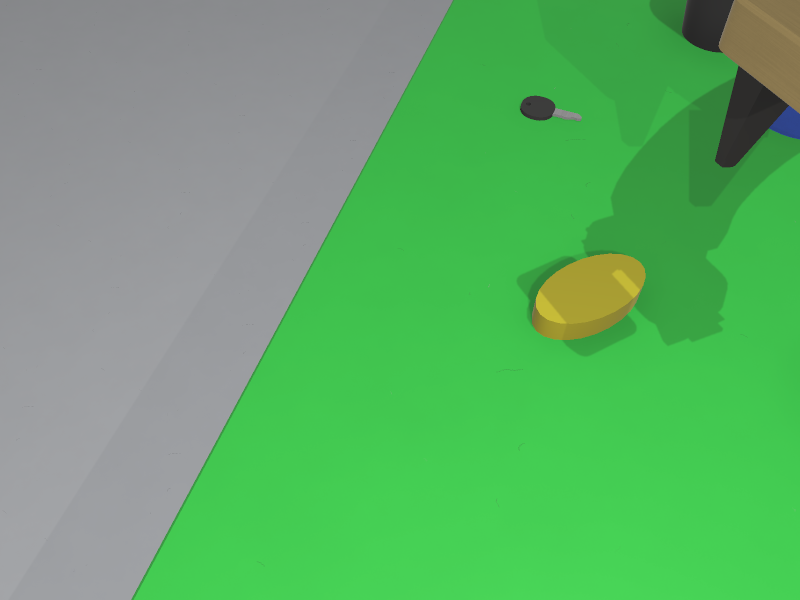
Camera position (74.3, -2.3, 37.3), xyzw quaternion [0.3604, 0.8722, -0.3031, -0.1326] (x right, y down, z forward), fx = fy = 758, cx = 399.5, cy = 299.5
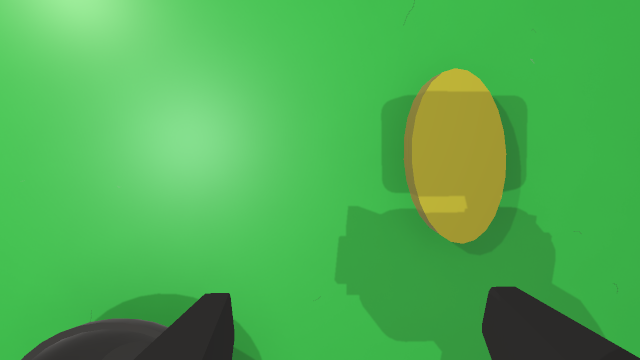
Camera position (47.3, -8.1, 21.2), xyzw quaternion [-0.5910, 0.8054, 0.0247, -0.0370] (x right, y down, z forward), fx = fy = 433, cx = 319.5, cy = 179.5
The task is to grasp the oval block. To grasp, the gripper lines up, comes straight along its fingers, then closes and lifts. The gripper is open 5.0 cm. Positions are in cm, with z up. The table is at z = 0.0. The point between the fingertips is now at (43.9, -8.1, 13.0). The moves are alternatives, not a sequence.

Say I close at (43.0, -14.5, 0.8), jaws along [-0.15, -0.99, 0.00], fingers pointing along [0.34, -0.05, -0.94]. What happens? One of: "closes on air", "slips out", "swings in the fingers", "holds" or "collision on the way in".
holds

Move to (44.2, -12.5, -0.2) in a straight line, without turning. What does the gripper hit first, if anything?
The oval block

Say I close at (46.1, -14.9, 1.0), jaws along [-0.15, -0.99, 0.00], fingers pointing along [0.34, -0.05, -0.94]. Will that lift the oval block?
Yes.

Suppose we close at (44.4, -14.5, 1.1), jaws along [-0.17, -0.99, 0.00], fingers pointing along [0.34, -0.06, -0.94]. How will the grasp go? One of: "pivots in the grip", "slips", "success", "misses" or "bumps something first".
success

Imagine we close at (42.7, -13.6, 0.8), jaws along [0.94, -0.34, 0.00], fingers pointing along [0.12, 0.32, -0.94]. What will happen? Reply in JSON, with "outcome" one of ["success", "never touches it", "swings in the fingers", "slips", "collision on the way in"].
{"outcome": "collision on the way in"}

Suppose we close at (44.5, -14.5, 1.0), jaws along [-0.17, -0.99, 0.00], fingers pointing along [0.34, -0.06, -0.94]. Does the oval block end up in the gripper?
Yes.

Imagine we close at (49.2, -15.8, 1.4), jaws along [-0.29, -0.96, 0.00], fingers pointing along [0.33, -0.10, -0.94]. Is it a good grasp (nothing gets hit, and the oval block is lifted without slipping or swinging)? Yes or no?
No

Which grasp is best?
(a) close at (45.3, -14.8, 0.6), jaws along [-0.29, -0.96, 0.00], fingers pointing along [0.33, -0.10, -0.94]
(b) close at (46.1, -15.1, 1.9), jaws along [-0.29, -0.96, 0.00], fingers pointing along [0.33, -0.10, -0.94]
(a)

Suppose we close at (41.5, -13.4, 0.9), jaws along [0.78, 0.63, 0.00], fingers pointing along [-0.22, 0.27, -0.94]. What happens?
A finger hits the oval block on the way in.

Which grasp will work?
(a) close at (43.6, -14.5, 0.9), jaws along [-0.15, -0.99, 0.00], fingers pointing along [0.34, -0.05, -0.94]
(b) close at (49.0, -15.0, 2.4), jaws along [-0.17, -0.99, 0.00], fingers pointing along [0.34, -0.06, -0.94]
(a)
